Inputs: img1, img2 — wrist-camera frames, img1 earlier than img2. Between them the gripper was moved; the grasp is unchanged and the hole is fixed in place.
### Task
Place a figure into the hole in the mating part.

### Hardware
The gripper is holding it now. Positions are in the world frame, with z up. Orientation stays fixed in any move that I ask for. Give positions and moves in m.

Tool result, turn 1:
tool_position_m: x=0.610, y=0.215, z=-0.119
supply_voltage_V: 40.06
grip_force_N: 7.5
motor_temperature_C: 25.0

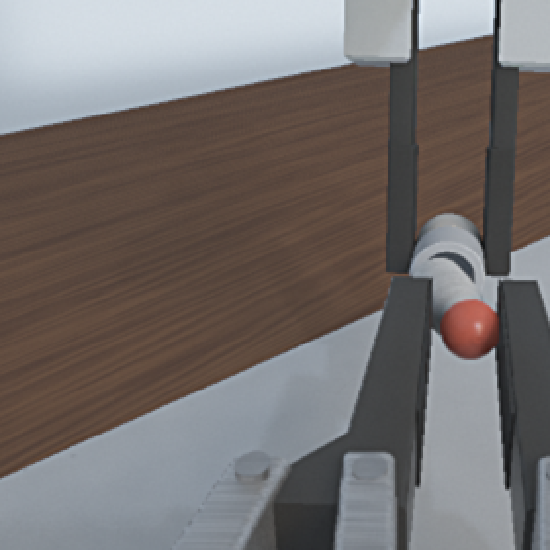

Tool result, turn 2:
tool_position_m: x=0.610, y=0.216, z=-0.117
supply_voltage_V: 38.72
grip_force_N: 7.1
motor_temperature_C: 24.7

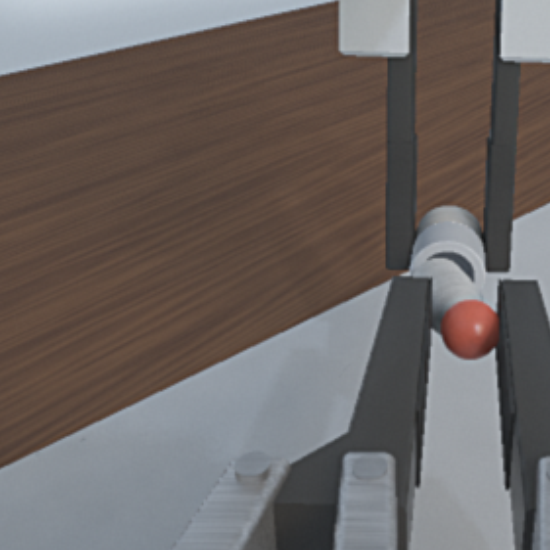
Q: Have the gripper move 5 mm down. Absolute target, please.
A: x=0.610, y=0.216, z=-0.122
